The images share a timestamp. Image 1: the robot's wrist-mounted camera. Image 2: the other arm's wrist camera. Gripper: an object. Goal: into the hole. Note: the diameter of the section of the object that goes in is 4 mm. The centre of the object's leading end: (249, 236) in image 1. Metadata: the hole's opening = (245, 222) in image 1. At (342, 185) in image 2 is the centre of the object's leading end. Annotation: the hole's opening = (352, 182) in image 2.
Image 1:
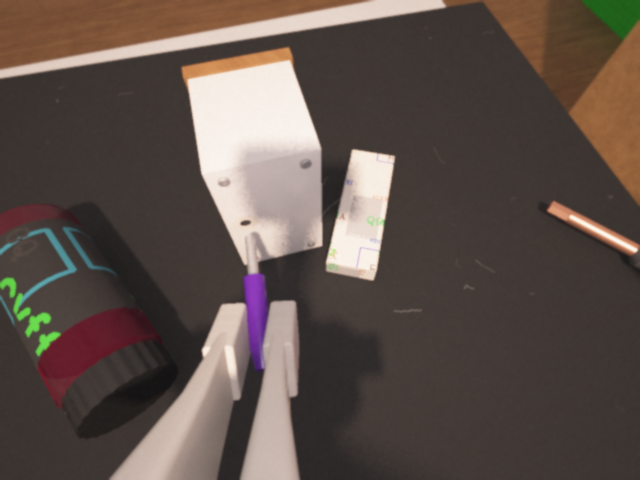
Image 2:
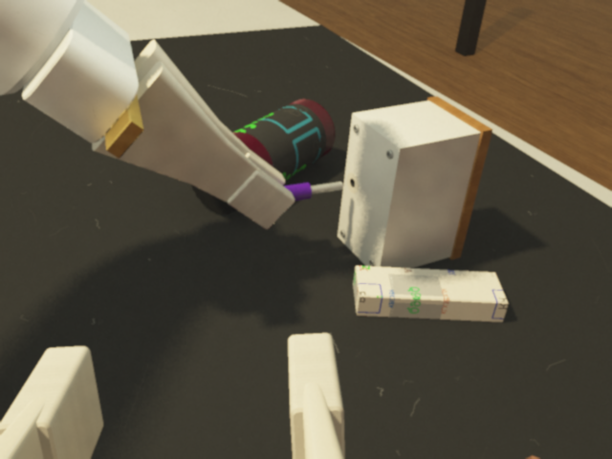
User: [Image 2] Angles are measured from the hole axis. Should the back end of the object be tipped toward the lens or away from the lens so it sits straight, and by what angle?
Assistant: Toward the lens, 4°
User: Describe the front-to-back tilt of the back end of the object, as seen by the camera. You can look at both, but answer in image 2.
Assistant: Leaning away from the camera
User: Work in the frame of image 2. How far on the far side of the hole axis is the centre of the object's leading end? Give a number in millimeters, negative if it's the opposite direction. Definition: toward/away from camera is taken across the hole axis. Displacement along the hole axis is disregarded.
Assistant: -0.6
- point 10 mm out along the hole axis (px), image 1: (249, 244)
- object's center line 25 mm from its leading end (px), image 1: (255, 295)
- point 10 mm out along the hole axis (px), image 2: (335, 186)
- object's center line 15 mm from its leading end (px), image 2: (314, 189)
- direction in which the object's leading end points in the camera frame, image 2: [0.92, -0.16, 0.36]
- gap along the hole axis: 6.5 mm
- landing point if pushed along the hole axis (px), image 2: (353, 183)
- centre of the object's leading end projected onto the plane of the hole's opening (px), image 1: (246, 222)
